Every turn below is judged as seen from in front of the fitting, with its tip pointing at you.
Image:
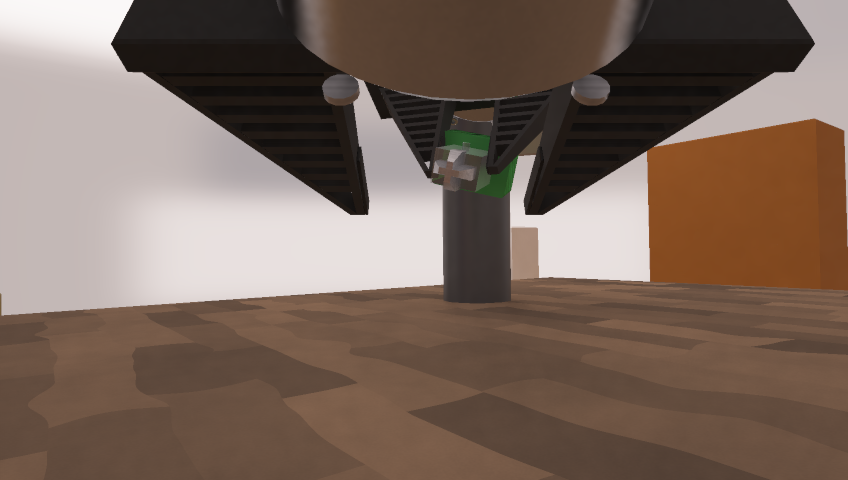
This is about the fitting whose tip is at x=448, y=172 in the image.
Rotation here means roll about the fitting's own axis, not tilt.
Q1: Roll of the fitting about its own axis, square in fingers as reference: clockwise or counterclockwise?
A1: clockwise
